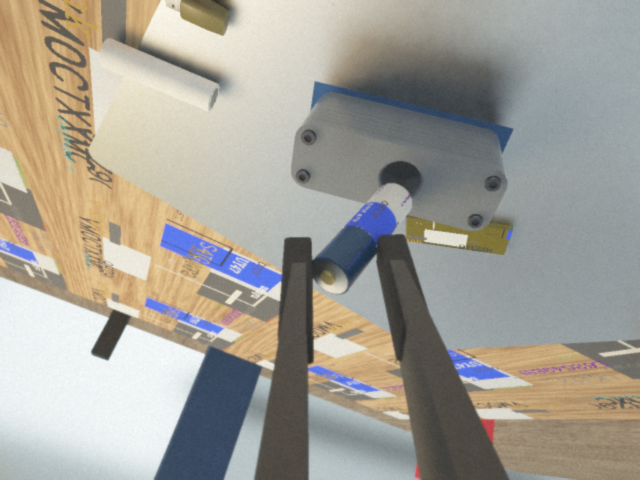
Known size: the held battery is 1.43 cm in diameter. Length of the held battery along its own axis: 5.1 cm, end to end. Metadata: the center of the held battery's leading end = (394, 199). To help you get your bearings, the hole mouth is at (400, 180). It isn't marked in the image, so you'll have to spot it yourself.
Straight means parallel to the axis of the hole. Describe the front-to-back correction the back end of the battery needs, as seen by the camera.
Leaning toward the camera
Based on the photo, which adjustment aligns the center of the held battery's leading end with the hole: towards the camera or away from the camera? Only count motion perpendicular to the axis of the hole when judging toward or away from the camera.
towards
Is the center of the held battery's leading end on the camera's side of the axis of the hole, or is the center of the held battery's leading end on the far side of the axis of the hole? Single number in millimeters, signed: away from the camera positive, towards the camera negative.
+6.1
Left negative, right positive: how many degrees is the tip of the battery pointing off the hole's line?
18°
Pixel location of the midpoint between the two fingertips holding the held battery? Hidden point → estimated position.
(344, 250)
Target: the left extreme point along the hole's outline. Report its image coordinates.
(380, 177)
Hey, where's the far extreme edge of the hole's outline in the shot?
(397, 197)
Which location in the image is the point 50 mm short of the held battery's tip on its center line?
(328, 276)
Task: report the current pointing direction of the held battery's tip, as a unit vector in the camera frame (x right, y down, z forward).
[0.52, -0.53, 0.67]
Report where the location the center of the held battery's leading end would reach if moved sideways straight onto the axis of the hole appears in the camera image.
(399, 186)
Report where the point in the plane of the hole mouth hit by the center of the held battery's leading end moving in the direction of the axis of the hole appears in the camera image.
(395, 194)
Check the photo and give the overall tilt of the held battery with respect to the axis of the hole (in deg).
18 degrees
